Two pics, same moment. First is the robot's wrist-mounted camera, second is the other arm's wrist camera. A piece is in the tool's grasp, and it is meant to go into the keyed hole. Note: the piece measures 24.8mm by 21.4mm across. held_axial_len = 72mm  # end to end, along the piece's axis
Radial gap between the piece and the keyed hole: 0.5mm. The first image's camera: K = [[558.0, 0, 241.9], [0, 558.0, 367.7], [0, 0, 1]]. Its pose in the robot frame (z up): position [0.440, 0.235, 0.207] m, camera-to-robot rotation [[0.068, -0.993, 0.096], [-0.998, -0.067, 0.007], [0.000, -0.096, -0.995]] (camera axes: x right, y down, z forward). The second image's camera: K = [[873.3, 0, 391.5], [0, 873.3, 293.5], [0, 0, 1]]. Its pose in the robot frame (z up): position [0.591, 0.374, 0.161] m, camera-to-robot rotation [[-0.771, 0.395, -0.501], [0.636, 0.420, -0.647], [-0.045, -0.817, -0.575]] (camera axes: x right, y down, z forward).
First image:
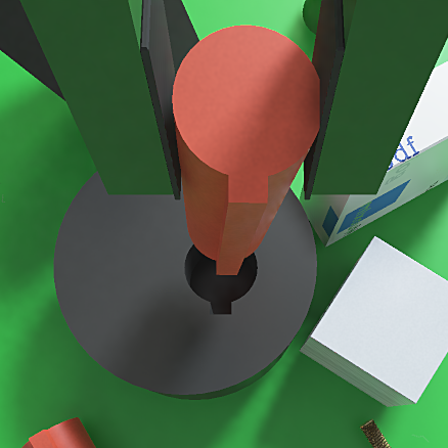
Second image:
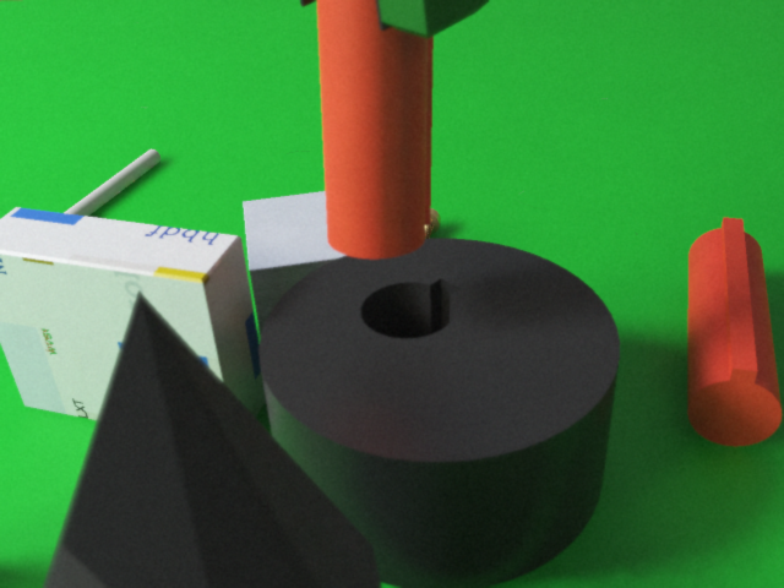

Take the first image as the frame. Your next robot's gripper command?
Tilt the piece's upper end 3.3° left and 7.3° to the far side, pivoting on its tip. Shift the piece 3 mm left and 6 mm to the near side. Then slide it straight in.
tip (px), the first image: [226, 222]
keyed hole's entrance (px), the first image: [220, 267]
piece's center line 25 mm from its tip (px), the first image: [231, 195]
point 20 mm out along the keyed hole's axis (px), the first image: [218, 247]
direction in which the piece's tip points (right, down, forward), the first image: [-0.07, -0.02, 1.00]
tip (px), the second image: [376, 238]
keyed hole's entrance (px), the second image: [408, 309]
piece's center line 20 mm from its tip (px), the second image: [374, 150]
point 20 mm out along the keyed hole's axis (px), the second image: [404, 236]
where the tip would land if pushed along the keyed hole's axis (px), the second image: [381, 316]
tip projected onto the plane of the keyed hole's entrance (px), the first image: [228, 247]
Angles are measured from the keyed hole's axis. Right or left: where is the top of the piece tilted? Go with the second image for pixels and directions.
right
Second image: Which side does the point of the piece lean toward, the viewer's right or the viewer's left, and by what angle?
The viewer's left, 2.4°
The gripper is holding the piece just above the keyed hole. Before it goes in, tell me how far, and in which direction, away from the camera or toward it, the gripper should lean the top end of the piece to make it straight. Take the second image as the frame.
7.6 degrees, toward the camera
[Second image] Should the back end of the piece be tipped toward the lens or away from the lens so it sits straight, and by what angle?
Toward the lens, 7.6°
